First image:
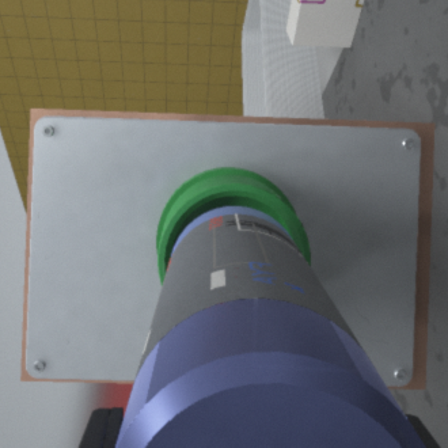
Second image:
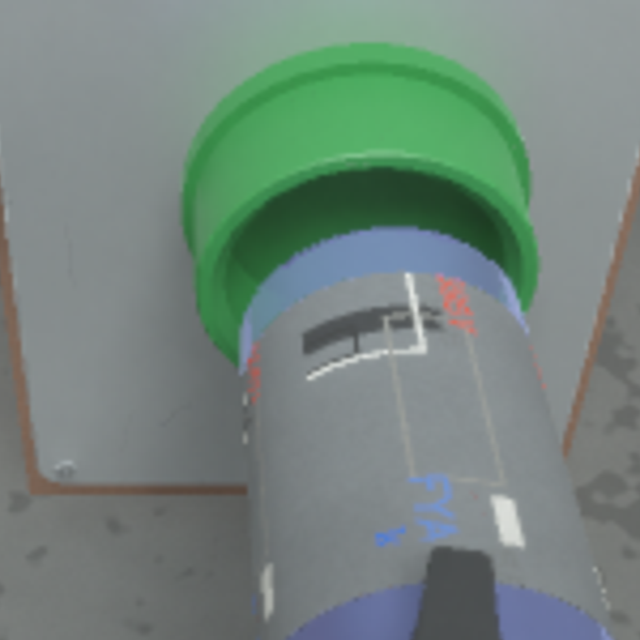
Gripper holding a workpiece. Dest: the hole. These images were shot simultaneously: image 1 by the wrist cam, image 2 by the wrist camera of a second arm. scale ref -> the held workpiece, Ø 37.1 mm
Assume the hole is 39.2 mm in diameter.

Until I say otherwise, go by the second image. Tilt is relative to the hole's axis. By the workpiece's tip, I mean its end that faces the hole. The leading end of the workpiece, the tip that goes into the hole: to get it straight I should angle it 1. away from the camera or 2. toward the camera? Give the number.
2
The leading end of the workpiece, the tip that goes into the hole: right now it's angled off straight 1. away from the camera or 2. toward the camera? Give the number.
1
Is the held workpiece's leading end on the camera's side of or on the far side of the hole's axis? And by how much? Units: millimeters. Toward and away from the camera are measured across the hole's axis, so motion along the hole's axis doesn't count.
Camera's side, 0.8 mm
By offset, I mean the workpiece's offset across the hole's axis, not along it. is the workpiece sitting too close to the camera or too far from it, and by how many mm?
too close to the camera, 0.8 mm
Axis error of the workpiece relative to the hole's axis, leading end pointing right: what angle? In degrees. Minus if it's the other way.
-1
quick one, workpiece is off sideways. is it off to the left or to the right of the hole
to the right
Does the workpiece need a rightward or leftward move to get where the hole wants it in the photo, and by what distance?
Leftward, 0.9 mm
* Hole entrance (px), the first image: [234, 260]
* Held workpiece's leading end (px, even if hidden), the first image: [234, 269]
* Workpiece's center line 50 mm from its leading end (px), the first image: [252, 392]
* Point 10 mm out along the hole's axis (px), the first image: [238, 273]
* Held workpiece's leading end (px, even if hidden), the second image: [377, 328]
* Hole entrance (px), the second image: [364, 289]
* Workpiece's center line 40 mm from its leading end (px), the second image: [416, 559]
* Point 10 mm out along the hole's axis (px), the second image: [371, 339]
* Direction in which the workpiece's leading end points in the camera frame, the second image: [0.05, -0.66, 0.75]
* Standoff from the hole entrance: 8.9 mm
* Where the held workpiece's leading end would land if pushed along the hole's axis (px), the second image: [370, 284]
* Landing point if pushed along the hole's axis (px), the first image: [231, 258]
